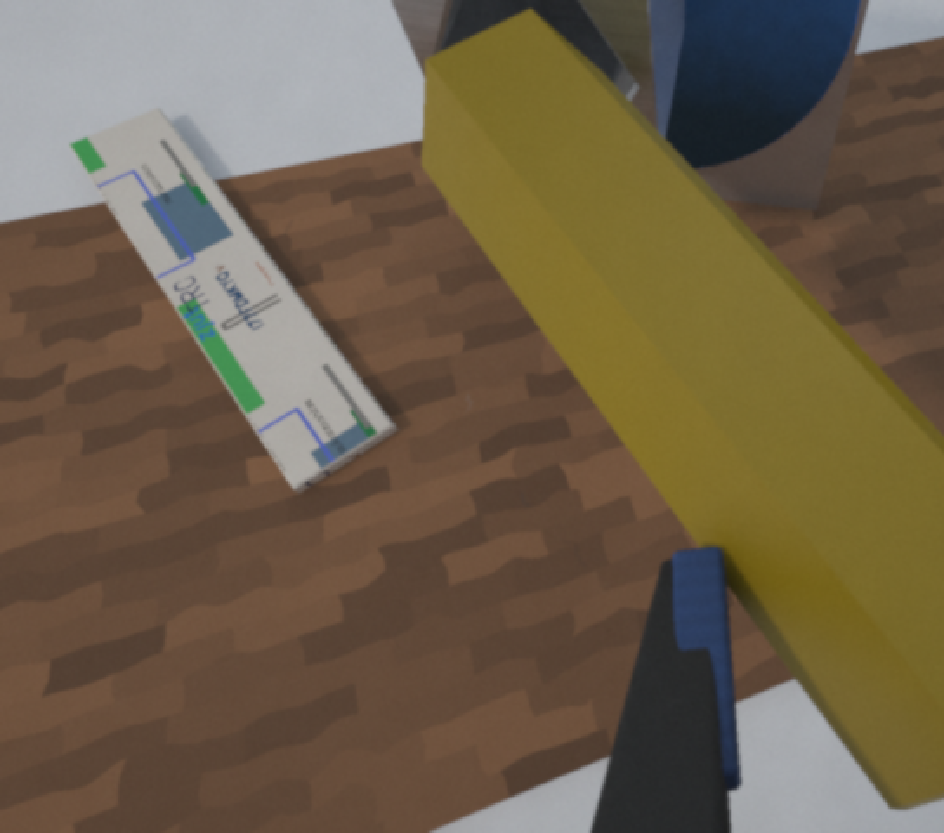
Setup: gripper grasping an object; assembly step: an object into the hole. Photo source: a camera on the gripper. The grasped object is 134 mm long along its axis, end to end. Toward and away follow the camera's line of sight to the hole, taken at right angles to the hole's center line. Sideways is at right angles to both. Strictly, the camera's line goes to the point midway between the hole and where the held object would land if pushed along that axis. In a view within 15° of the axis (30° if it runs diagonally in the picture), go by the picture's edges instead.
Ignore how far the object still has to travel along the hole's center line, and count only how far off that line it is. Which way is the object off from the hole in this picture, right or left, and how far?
Left, 2.1 mm

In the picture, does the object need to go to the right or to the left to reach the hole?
It needs to go to the right.

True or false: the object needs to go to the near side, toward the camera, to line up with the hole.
False

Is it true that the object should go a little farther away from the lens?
Yes

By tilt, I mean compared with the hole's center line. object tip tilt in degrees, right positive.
-36

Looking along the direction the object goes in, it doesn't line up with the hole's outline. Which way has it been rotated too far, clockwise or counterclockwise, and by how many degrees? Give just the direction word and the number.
counterclockwise 5

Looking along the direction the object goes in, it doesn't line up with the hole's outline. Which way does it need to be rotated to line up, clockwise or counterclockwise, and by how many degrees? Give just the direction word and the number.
clockwise 5
